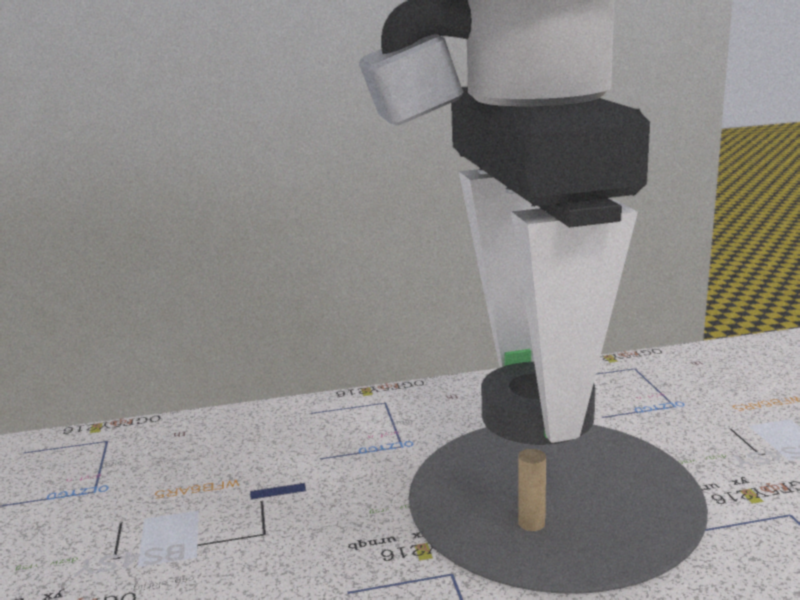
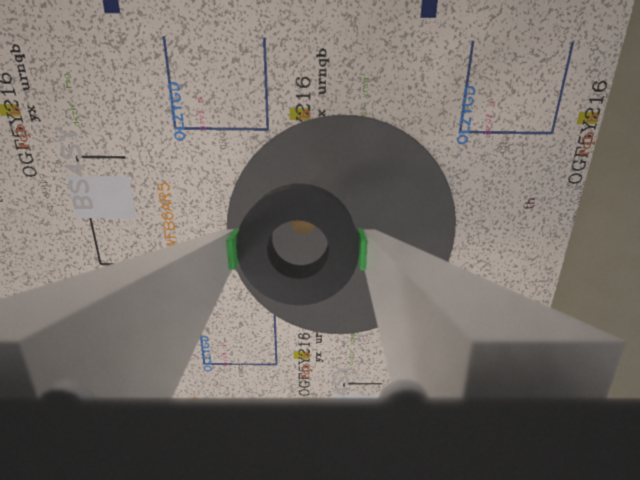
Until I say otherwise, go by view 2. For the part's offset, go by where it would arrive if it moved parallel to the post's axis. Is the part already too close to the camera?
No
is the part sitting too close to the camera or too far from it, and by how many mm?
too far from the camera, 2 mm
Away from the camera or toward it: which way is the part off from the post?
away
